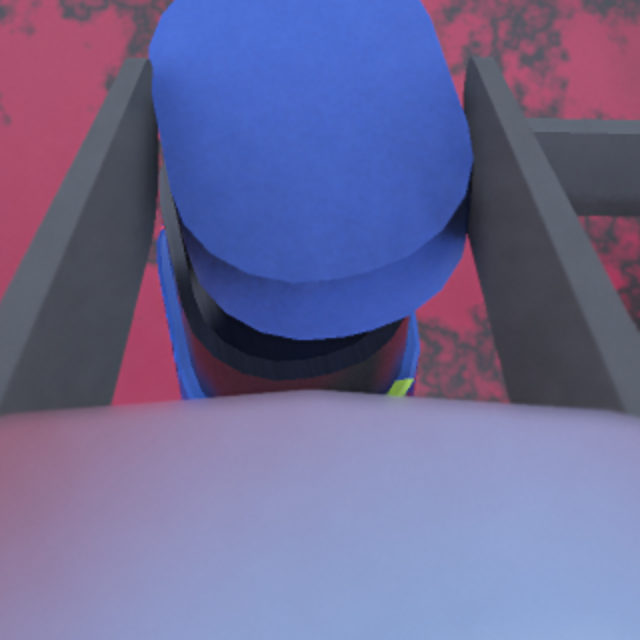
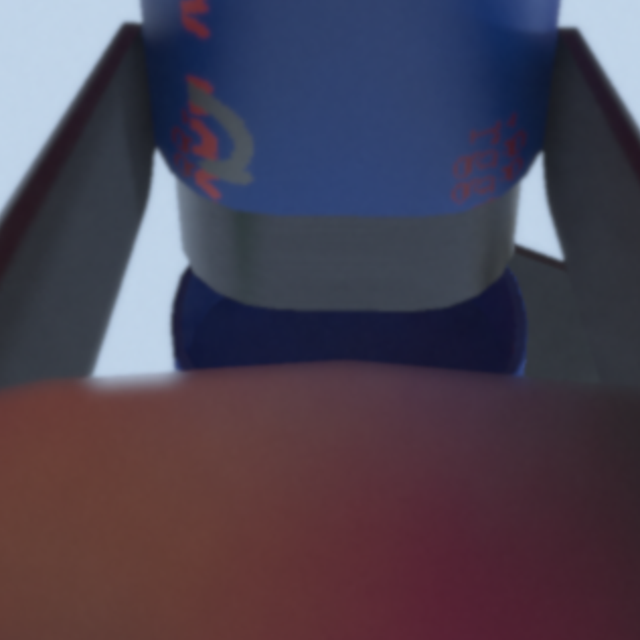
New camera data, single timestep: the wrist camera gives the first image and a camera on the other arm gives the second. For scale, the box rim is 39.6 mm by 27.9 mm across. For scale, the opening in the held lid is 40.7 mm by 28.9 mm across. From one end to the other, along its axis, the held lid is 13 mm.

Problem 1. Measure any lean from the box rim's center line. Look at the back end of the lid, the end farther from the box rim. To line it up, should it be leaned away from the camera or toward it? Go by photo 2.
Toward it

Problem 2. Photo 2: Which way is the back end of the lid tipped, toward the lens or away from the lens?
Away from the lens

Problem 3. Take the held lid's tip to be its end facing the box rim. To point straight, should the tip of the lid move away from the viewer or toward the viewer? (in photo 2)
away

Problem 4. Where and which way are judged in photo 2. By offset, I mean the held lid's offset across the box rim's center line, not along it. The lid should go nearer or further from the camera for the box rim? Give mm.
Further, 3.7 mm.
